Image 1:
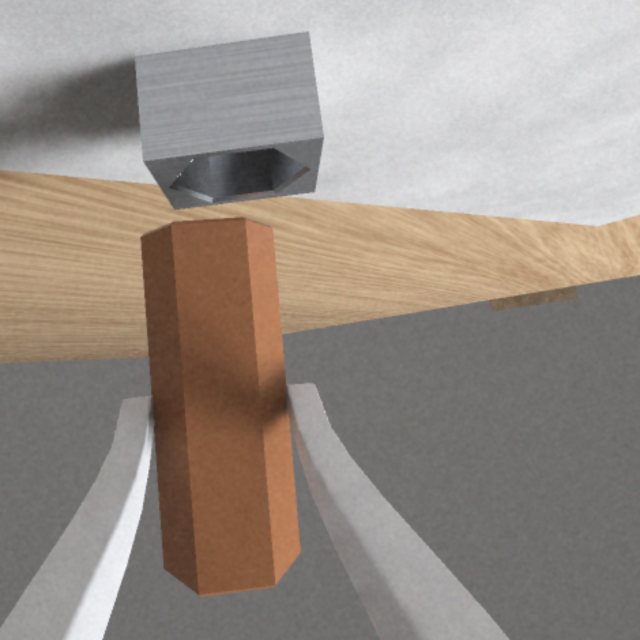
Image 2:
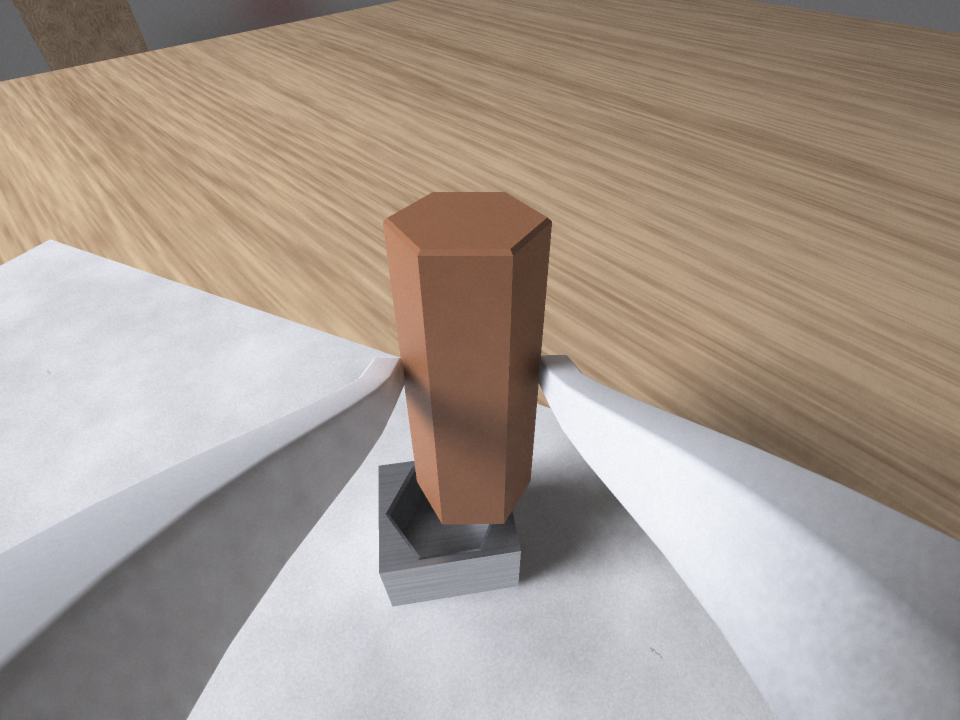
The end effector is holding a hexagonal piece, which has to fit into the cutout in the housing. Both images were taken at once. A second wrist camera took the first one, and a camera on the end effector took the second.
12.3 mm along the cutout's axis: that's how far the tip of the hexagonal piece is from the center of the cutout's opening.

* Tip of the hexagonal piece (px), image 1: (207, 229)
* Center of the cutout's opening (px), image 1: (239, 178)
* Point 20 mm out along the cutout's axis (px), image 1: (247, 256)
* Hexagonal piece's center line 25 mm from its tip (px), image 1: (215, 331)
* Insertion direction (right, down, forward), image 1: [-0.11, -0.98, 0.18]
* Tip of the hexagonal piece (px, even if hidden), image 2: (473, 483)
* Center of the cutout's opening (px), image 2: (444, 505)
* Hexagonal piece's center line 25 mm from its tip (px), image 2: (472, 421)
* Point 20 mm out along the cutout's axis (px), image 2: (439, 469)
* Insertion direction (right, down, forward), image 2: [0.02, 0.70, 0.71]
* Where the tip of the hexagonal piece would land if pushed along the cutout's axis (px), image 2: (475, 504)
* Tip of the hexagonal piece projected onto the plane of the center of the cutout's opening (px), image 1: (202, 181)
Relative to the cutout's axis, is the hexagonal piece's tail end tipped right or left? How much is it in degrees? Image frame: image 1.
Left, 1.3°
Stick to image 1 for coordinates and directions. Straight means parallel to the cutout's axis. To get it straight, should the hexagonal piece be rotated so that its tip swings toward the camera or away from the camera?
Away from the camera
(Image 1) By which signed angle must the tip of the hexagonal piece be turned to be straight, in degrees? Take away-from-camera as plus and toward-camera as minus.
+6.9°
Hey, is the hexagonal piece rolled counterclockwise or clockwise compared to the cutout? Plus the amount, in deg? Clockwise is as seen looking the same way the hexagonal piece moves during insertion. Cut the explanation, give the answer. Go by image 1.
Clockwise, 8.5°
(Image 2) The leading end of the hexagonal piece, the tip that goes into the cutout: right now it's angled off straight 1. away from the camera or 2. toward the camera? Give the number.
2
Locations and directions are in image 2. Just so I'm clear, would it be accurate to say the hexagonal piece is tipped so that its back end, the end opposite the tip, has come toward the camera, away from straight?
No
